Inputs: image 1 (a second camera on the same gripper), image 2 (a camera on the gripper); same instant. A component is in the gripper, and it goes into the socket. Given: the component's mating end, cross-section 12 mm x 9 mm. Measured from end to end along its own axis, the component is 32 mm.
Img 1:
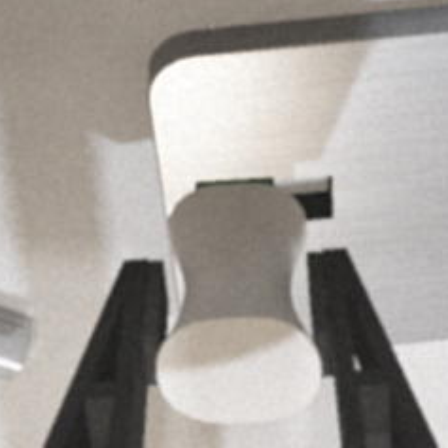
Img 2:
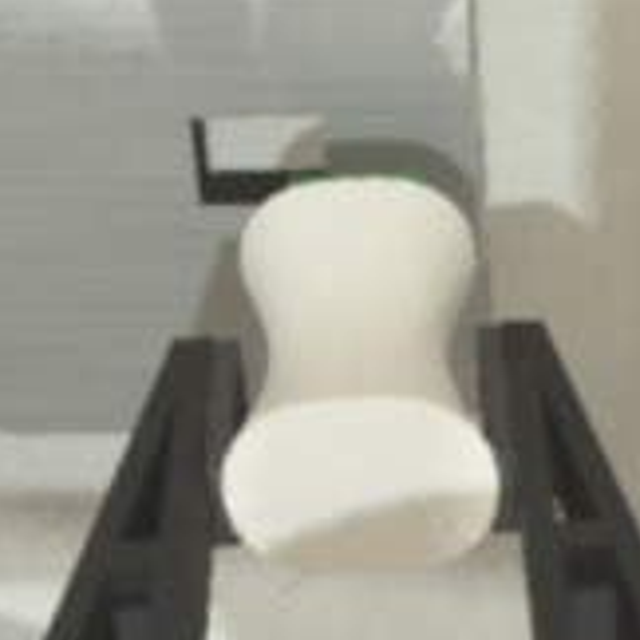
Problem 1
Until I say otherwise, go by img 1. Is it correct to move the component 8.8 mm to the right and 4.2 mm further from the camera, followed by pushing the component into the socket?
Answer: No. Tilt the component's back end 3 deg to the right and 6 deg further from the camera, pivoting on its tip. Then make that move, and push it straight in.
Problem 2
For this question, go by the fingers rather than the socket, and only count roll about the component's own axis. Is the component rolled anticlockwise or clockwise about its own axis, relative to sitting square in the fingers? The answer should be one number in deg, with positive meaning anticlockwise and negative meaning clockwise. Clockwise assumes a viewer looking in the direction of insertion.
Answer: 0
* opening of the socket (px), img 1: [294, 201]
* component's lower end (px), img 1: [236, 201]
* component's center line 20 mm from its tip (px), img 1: [237, 298]
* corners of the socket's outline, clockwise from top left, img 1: [253, 183], [332, 175], [333, 218], [257, 226]
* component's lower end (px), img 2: [357, 211]
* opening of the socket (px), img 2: [259, 161]
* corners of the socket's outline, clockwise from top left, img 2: [190, 118], [321, 115], [328, 203], [199, 206]
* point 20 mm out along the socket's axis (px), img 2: [231, 289]
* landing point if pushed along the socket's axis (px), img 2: [359, 195]
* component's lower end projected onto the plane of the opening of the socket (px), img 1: [235, 189]
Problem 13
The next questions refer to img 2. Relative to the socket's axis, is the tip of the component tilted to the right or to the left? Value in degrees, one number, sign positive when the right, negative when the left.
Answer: -5
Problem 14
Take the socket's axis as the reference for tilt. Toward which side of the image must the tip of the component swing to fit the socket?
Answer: Right
